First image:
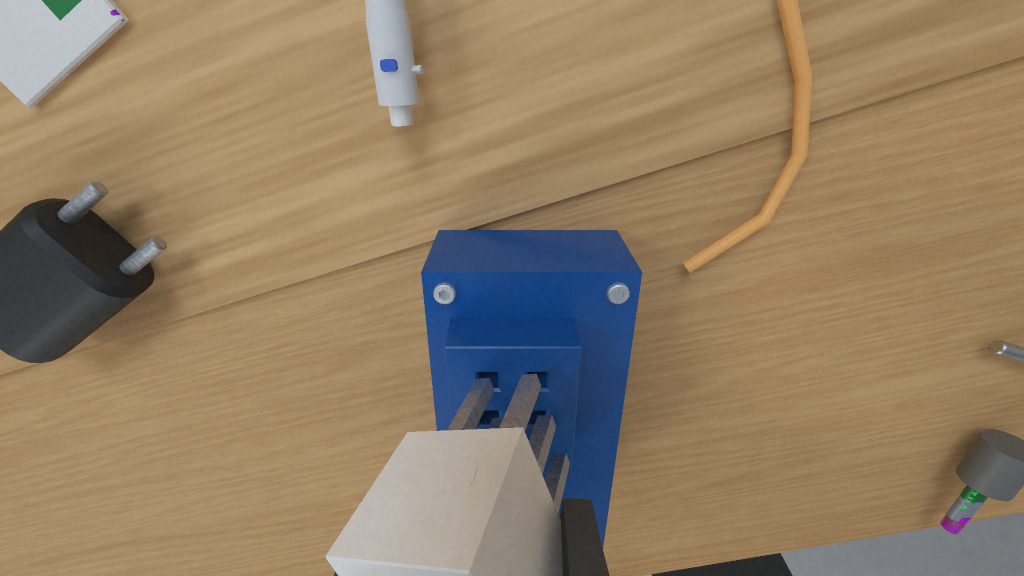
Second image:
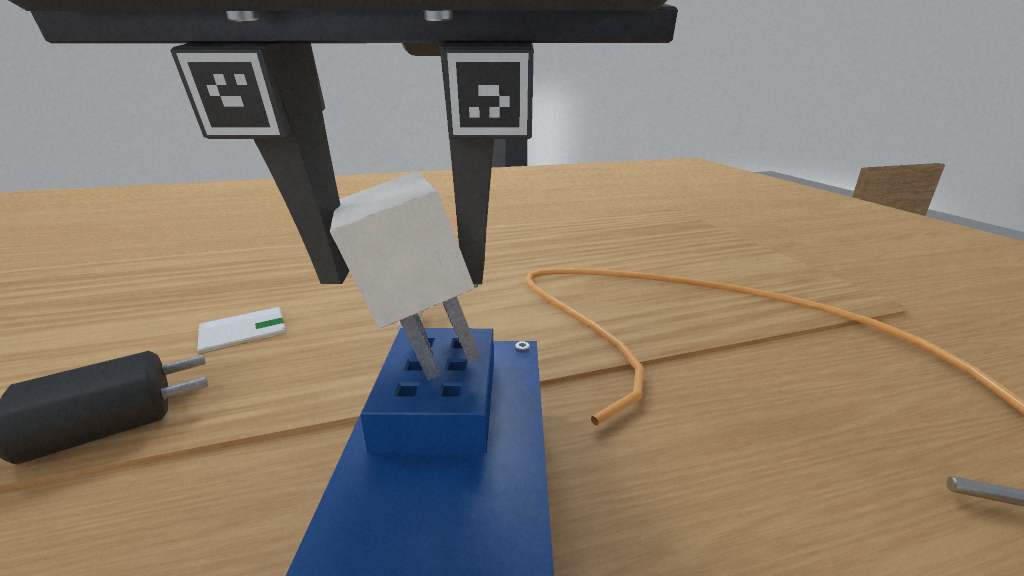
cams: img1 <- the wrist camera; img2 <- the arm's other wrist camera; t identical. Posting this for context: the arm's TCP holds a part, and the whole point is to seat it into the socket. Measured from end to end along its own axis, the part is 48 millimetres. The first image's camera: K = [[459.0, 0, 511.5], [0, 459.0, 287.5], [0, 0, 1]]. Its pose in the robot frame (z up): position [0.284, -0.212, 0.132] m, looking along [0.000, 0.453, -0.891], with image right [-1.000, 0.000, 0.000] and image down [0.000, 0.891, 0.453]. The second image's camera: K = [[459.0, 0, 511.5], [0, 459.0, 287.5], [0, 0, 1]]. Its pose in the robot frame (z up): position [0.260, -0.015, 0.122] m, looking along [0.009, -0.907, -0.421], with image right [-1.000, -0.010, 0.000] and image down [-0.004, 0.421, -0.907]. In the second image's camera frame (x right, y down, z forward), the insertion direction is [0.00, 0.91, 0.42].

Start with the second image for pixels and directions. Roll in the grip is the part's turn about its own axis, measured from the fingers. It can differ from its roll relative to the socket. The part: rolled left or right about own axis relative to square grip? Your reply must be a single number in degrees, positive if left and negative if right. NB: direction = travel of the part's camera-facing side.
-19
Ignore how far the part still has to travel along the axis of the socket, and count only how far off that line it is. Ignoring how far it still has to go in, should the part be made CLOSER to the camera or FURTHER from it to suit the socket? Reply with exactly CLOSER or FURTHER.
CLOSER
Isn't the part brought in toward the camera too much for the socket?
No
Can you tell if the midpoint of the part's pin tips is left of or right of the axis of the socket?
right
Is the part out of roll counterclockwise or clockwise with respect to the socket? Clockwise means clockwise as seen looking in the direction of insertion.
counterclockwise
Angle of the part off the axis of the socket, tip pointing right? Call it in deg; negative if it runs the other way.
17
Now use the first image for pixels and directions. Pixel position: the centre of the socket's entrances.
(513, 419)
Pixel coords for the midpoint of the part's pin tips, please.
(523, 422)
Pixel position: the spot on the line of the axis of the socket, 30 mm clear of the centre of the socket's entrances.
(513, 528)
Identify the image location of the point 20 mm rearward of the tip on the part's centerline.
(497, 491)
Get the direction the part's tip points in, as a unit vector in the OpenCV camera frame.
[0.29, -0.46, 0.84]
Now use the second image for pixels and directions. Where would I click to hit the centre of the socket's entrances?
(436, 364)
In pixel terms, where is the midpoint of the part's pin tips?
(445, 345)
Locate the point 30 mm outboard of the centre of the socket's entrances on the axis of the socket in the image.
(428, 271)
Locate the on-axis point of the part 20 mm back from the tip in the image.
(420, 288)
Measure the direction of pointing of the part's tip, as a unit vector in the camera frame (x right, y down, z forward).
[0.29, 0.86, 0.43]
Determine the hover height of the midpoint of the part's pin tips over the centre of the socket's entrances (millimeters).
4.4 mm
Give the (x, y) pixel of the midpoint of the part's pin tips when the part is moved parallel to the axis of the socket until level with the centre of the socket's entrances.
(446, 358)
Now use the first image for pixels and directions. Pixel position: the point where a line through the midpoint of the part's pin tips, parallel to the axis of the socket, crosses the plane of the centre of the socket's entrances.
(523, 409)
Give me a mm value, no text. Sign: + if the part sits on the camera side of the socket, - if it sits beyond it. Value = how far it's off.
3.3
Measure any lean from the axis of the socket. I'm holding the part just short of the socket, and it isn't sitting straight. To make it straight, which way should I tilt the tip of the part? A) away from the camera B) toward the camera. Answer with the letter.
A
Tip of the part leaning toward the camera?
Yes
